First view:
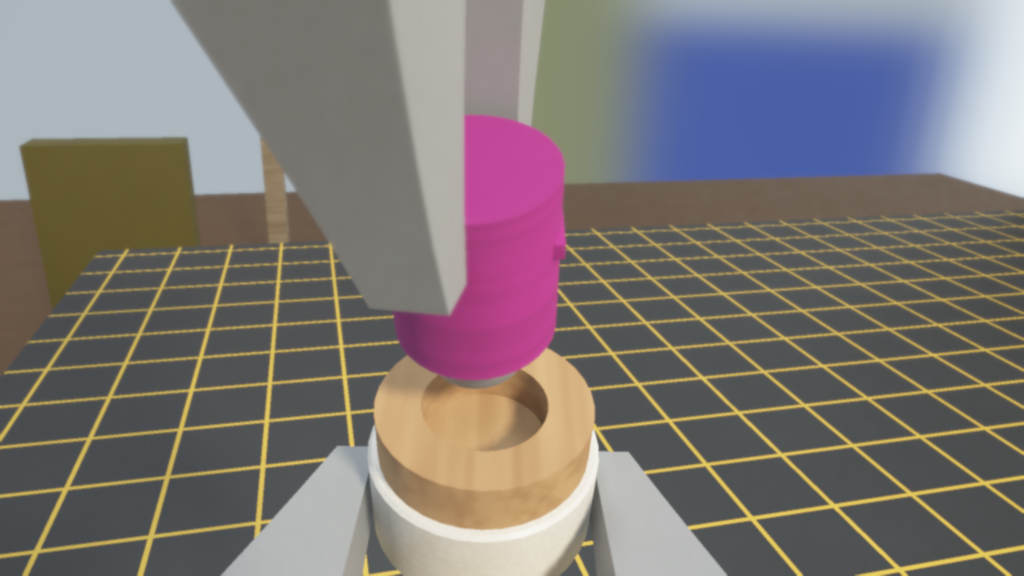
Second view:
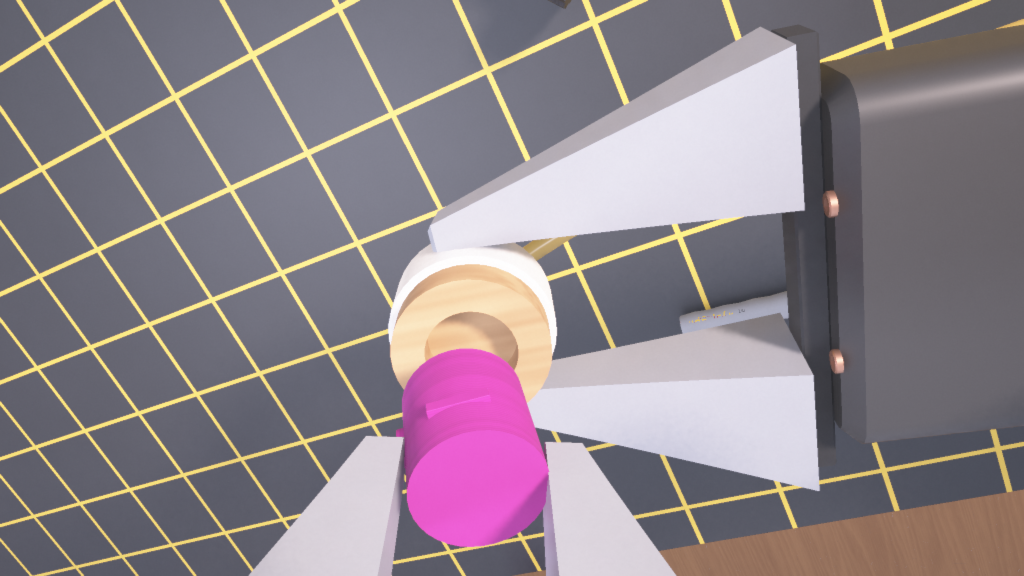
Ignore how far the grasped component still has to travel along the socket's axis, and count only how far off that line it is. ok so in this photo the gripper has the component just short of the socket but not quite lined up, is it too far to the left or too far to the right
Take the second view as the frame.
too far to the left
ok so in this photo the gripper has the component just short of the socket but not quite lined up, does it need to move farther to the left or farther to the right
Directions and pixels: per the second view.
farther to the right
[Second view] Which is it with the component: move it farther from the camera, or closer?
Move it closer to the camera, 2.0 mm.
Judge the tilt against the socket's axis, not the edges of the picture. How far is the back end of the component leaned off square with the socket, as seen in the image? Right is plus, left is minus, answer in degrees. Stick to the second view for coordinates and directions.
8°
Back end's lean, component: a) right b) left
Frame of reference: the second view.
a
